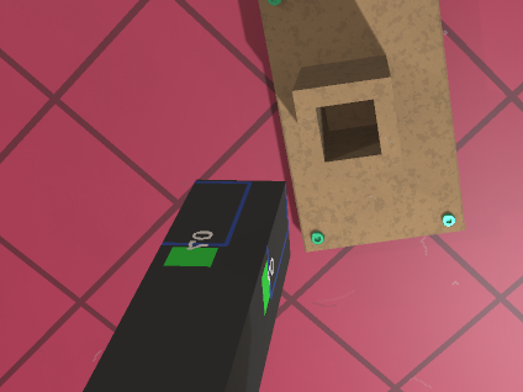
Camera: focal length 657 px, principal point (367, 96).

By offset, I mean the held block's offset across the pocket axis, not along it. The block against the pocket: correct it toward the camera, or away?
away

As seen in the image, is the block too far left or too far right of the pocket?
Too far left

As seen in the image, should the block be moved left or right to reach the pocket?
Right

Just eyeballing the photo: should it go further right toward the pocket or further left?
It should go further right.

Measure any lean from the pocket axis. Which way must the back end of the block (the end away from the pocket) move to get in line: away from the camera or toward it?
Toward it

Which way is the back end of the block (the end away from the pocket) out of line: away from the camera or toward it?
Away from the camera

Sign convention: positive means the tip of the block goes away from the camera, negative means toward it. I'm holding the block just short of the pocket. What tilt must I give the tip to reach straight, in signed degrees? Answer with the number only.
9

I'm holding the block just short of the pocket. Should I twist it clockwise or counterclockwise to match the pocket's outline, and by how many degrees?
Counterclockwise, 8 degrees.
